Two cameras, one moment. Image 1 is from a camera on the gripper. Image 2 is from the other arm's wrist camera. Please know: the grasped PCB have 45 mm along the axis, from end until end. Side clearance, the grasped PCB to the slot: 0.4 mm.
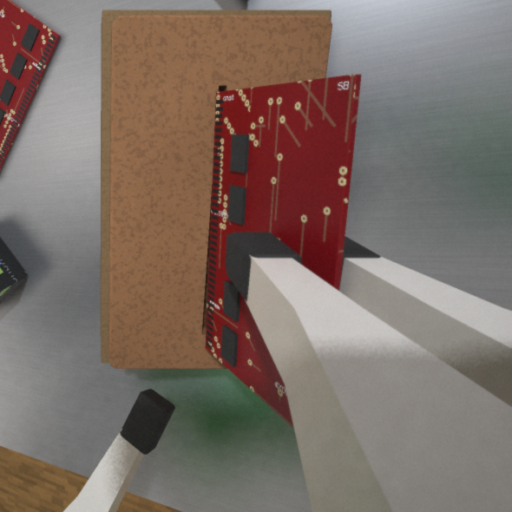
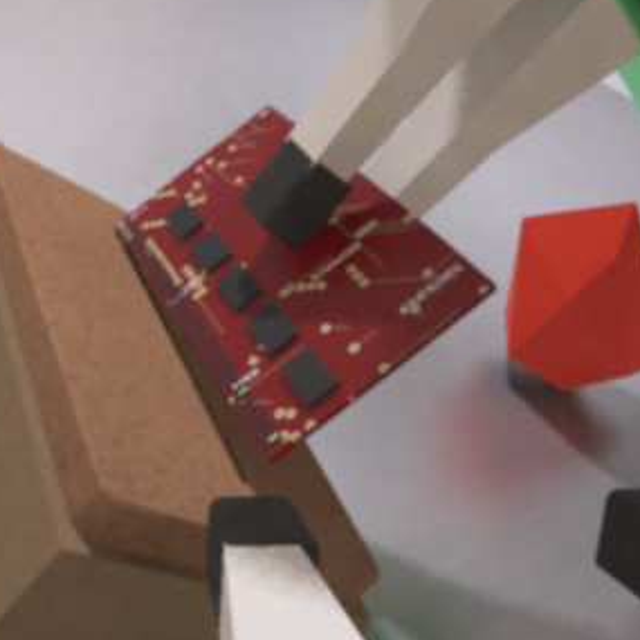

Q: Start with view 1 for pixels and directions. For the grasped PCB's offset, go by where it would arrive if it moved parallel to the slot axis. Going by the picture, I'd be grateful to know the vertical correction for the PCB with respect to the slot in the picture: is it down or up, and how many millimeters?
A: Up, 1.5 mm
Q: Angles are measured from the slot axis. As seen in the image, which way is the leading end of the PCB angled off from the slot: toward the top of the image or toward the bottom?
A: bottom
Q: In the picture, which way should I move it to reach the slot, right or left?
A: right
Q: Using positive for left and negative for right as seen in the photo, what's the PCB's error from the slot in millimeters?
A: +1.3 mm
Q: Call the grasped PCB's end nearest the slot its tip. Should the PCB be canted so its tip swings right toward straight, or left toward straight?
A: Right
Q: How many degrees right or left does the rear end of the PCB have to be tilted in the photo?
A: 18° left.
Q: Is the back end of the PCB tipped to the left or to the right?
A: right
